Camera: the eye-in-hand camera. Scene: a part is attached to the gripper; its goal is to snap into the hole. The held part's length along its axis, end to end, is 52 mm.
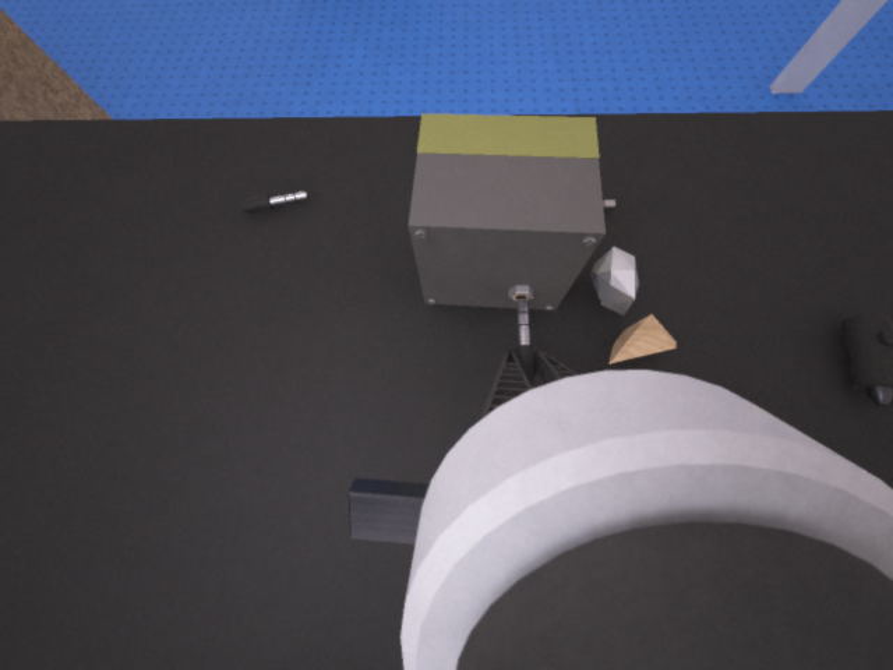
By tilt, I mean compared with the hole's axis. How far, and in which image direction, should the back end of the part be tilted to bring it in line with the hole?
3.0° to the left
